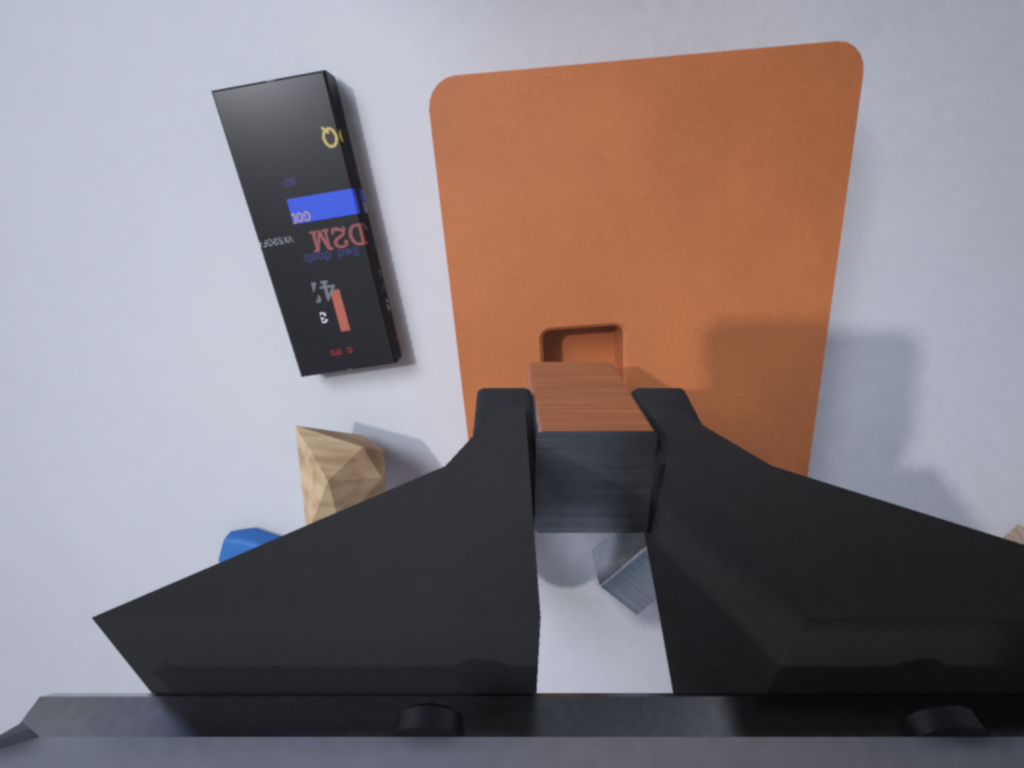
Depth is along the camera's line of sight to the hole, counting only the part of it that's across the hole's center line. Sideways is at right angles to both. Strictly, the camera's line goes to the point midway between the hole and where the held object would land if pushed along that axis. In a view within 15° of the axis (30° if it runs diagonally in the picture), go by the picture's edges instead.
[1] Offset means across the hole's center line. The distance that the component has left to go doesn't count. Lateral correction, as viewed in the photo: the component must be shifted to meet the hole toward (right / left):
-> Right

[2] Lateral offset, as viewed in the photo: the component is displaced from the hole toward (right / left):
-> Left

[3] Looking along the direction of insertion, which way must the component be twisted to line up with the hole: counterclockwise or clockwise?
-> counterclockwise

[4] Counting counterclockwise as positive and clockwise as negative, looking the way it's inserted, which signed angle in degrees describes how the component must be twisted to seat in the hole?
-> 4°

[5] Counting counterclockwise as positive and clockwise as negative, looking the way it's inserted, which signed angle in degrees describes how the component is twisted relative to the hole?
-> -4°
